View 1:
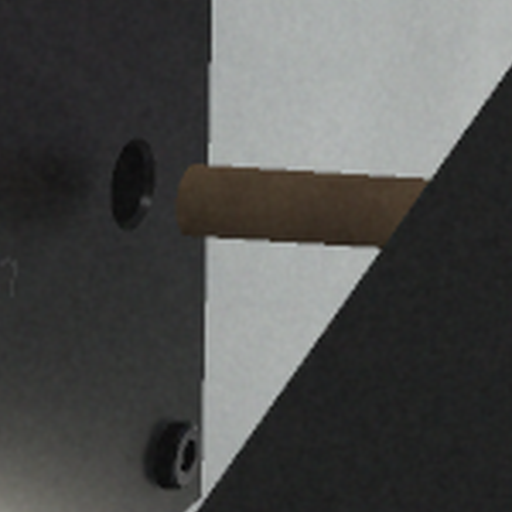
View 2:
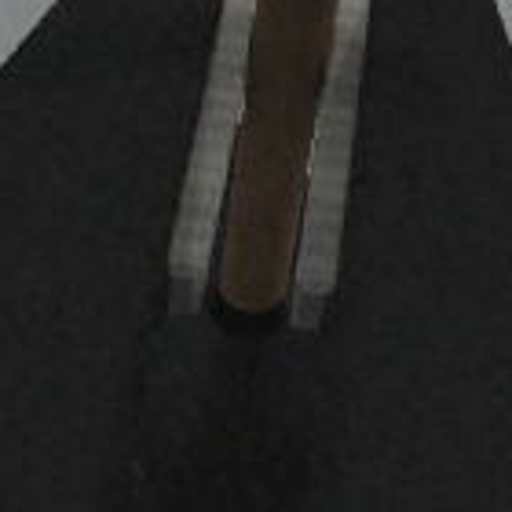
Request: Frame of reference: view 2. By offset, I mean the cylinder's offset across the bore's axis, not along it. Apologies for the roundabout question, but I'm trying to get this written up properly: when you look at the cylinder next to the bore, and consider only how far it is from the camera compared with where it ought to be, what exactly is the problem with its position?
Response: It's too close to the camera
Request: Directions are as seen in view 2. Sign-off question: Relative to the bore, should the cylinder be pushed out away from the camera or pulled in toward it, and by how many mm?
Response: Out away from the camera, 1.0 mm
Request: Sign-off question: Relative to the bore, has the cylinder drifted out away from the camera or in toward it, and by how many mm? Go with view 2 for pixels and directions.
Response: In toward the camera, 1.0 mm
